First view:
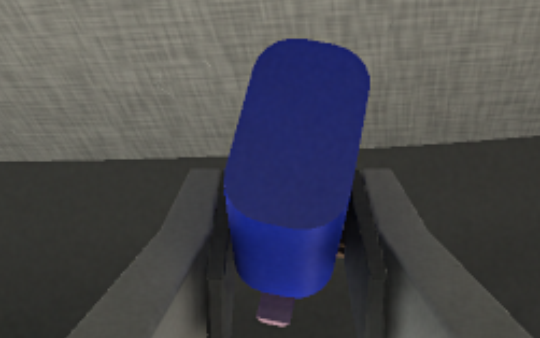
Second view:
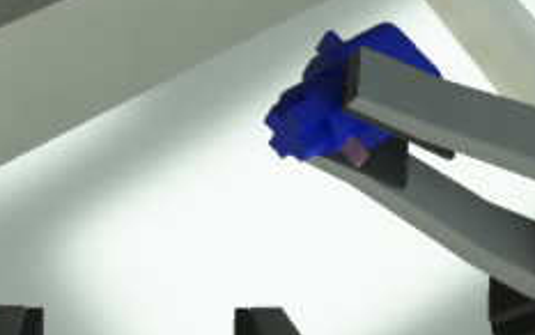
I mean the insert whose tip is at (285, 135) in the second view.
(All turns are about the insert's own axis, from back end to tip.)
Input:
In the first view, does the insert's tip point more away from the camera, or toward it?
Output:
away

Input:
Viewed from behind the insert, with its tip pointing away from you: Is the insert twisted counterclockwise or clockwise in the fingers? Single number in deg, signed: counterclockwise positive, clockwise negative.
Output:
-12

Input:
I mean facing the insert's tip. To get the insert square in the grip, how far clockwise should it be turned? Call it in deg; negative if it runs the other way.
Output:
12

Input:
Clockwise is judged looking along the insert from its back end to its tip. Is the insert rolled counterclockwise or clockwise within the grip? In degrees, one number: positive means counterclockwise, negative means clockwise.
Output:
-12

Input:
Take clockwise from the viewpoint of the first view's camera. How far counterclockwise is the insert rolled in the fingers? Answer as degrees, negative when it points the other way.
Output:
-12
